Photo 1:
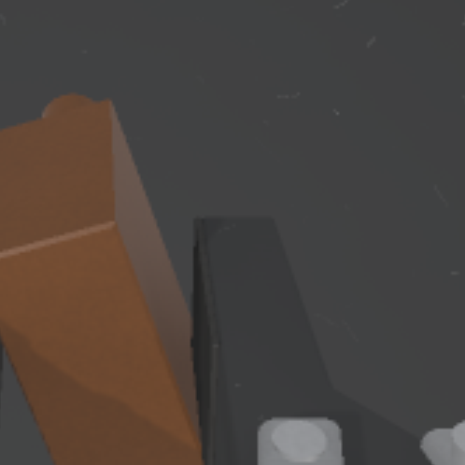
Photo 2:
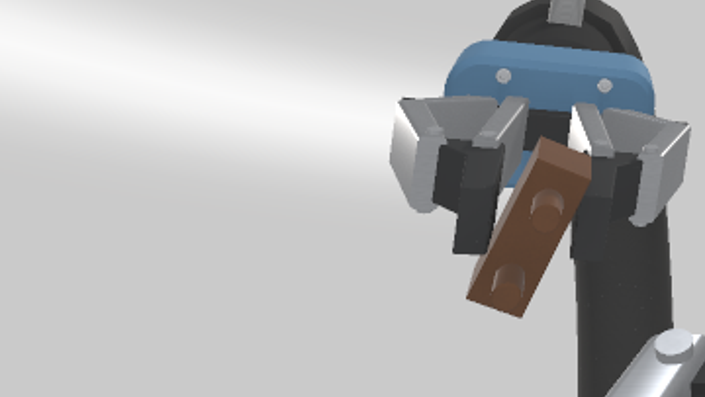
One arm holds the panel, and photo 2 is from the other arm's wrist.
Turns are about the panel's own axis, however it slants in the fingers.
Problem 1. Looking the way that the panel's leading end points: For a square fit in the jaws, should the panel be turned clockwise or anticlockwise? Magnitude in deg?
18° clockwise
